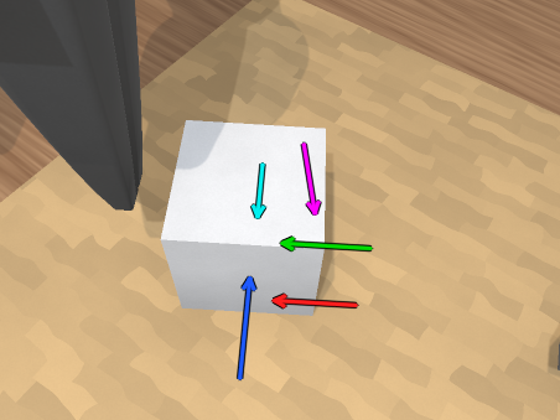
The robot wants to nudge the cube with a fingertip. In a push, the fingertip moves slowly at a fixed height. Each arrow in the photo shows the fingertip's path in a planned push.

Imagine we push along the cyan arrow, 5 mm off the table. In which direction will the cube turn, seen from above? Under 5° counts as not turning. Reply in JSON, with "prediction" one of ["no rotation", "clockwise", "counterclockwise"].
{"prediction": "no rotation"}
